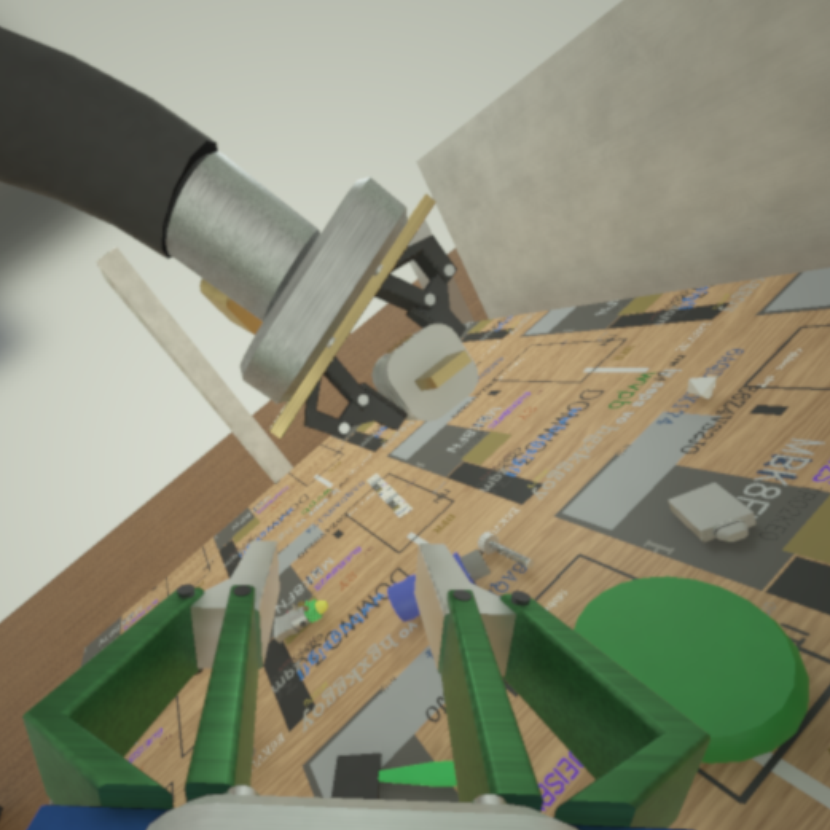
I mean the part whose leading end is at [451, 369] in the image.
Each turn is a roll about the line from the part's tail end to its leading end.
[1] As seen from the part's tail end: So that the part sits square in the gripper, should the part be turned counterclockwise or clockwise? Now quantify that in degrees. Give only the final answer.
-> 18 deg clockwise

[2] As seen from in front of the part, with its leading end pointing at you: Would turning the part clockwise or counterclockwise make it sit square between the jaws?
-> Counterclockwise
